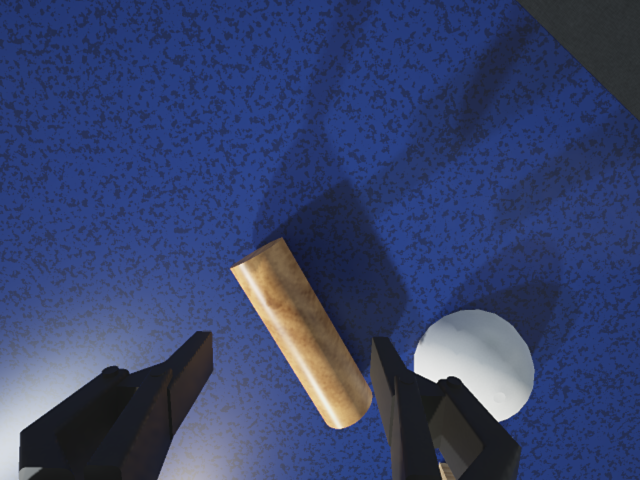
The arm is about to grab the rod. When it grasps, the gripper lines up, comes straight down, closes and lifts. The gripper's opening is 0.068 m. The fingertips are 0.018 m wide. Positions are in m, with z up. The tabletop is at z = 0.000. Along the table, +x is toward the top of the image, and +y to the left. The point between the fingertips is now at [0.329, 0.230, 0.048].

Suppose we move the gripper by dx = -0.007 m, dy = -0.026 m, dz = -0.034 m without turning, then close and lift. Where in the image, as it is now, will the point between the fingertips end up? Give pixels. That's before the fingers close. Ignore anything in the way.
[346, 332]

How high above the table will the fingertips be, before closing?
0.014 m

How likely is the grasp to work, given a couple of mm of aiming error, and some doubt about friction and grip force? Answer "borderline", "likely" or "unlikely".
unlikely

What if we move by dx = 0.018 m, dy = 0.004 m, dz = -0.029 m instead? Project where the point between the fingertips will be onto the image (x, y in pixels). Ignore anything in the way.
[289, 290]

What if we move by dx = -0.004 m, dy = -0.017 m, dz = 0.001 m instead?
[332, 363]

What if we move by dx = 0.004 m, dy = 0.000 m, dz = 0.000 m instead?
[291, 345]

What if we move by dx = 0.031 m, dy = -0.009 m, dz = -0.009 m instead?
[313, 278]
